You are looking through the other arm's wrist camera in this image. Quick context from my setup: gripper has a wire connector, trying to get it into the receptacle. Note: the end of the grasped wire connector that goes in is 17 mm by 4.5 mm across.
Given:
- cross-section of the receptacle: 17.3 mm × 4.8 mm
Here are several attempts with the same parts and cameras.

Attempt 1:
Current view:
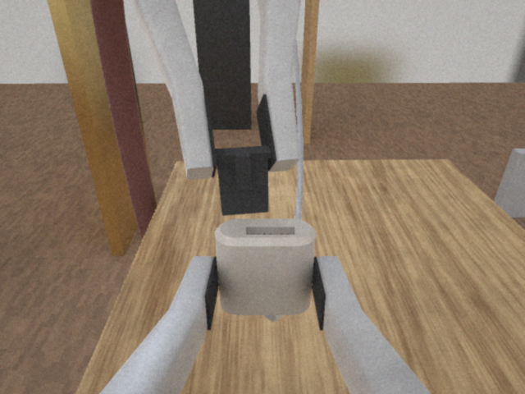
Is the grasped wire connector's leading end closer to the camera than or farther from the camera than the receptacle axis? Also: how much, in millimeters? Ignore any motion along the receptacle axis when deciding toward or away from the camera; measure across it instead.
11.2 mm farther
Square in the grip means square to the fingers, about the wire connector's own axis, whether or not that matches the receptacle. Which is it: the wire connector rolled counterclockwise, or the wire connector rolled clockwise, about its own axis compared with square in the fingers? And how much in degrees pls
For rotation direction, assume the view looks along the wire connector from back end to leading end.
7° clockwise
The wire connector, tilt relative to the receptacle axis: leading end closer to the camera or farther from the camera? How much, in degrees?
7° farther

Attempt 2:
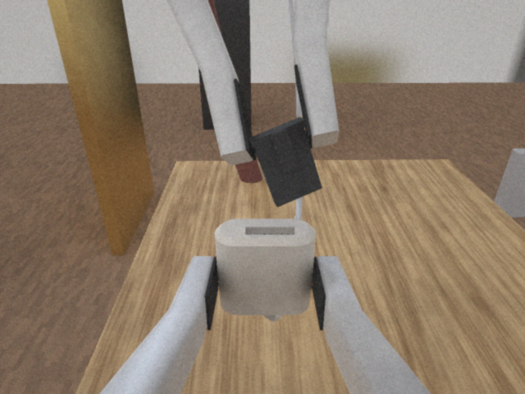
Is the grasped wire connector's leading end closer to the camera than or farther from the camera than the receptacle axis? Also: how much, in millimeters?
6.5 mm farther
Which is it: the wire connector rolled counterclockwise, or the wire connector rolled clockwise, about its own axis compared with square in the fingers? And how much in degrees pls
14° counterclockwise
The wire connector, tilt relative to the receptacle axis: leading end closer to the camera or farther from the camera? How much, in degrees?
0°

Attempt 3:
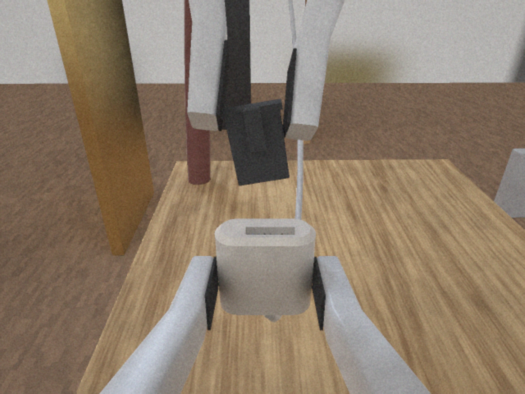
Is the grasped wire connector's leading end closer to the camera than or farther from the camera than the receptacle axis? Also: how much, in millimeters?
4.3 mm farther
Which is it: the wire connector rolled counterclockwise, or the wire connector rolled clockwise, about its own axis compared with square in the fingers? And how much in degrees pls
2° counterclockwise
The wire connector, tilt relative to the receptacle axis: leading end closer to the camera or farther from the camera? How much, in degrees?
0°

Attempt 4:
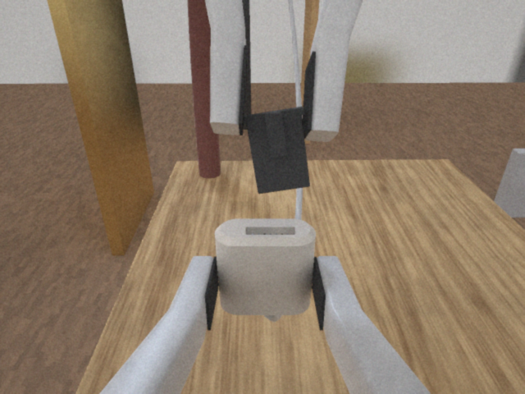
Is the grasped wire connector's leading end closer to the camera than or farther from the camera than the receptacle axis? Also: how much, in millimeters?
1.3 mm farther
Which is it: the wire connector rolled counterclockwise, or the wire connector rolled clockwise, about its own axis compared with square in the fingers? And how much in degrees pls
2° clockwise
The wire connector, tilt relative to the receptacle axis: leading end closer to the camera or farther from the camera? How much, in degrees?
10° closer

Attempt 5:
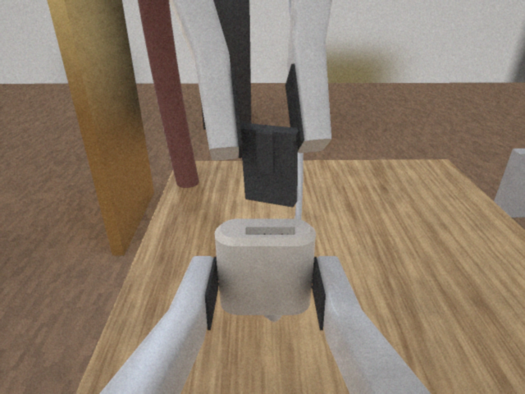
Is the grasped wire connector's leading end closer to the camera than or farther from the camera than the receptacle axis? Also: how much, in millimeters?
0.0 mm
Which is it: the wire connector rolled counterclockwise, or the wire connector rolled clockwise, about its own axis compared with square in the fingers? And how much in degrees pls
29° clockwise
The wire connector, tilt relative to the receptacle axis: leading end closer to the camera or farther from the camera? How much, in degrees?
2° farther

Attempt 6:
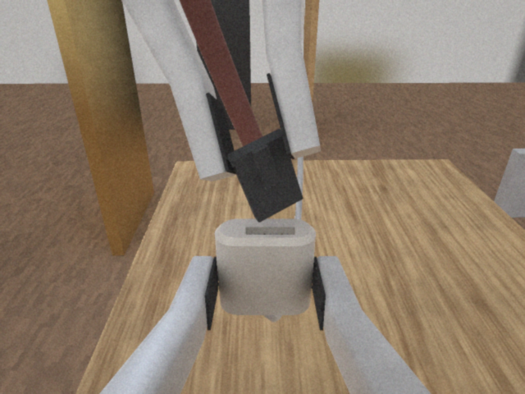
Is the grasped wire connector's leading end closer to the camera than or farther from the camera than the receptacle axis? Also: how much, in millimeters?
0.4 mm closer
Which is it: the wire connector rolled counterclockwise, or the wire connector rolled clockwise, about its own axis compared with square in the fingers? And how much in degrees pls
23° counterclockwise
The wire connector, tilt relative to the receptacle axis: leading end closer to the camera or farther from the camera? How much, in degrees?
9° farther

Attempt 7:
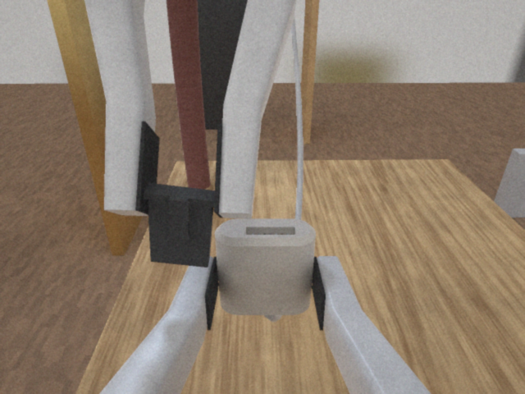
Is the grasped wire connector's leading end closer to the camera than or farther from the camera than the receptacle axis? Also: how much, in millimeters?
14.9 mm closer
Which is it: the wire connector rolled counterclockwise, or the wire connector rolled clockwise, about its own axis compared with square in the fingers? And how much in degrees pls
0°
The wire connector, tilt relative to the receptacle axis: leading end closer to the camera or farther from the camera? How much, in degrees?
7° farther

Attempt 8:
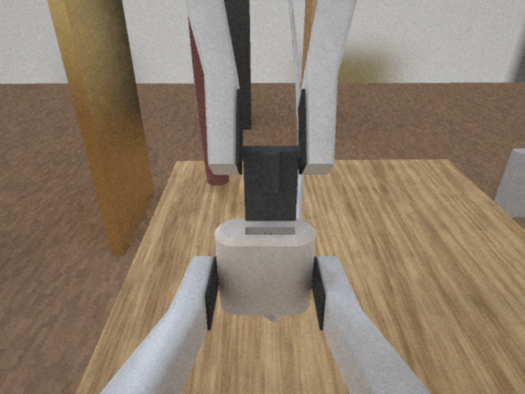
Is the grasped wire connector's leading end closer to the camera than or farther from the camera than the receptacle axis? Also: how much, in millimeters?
0.0 mm
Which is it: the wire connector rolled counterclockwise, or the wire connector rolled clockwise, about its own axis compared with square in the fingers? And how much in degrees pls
0°
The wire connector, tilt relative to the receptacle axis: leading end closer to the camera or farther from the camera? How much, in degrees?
0°
